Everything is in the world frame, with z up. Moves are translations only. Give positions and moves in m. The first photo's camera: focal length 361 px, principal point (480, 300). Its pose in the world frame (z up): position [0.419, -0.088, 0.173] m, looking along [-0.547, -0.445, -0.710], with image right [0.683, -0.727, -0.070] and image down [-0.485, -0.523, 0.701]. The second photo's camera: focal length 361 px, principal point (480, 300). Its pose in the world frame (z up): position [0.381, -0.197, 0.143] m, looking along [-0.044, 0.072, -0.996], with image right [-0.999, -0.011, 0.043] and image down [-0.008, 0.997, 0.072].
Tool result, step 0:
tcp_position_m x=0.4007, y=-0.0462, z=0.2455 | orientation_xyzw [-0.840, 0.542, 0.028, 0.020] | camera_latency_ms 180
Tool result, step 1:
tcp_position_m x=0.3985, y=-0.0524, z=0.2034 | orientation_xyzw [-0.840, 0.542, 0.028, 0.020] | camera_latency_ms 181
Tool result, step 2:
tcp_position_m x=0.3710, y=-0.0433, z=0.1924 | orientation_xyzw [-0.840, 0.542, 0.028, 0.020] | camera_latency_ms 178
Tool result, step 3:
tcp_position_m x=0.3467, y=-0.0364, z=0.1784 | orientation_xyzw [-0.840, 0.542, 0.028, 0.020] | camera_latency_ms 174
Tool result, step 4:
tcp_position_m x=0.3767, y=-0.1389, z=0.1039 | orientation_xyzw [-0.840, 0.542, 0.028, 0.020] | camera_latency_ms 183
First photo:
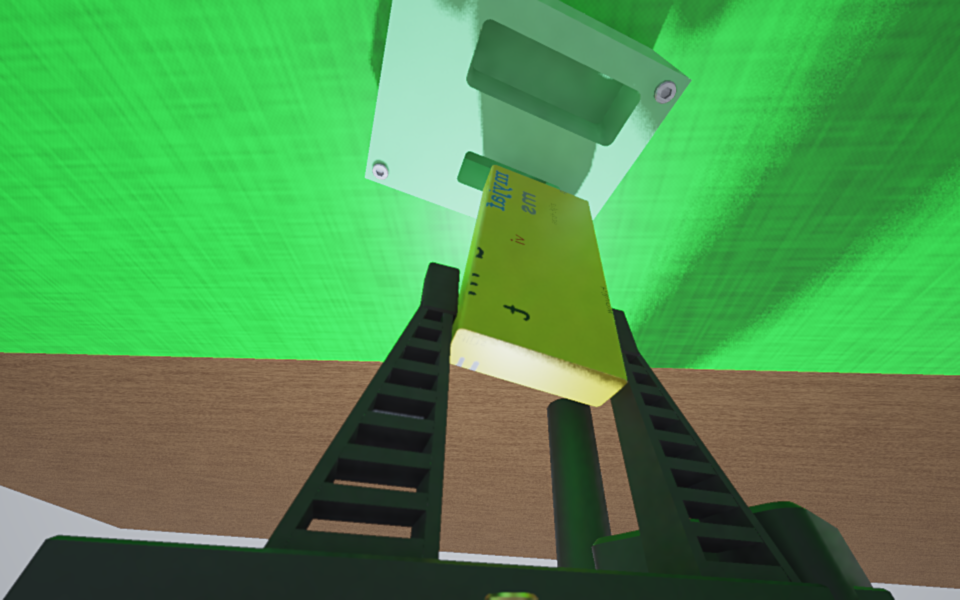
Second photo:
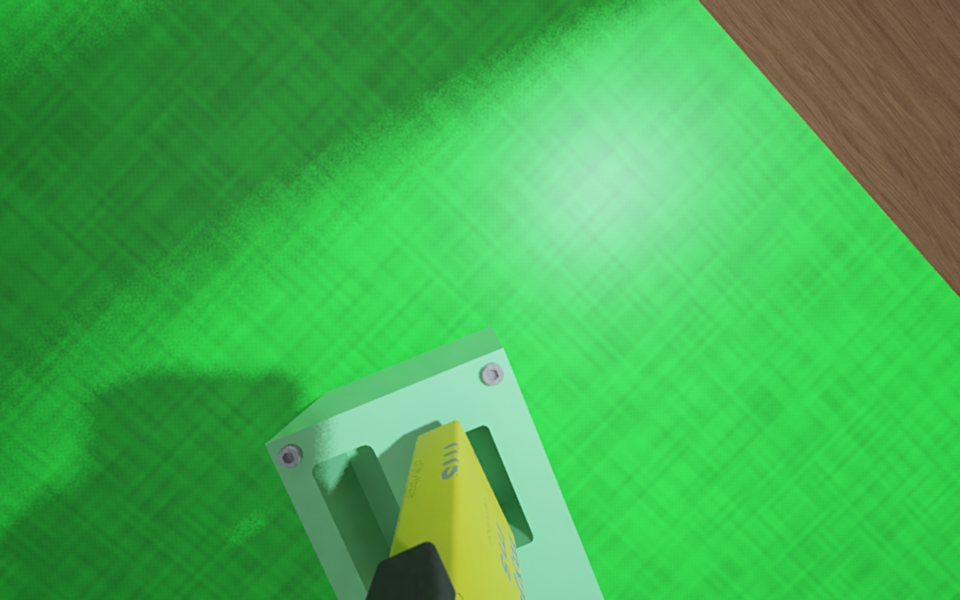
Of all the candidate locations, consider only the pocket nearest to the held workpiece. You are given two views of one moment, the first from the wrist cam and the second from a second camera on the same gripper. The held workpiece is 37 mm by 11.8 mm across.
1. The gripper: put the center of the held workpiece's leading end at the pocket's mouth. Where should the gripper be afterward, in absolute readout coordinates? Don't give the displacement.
x=0.3697, y=-0.1321, z=0.0940
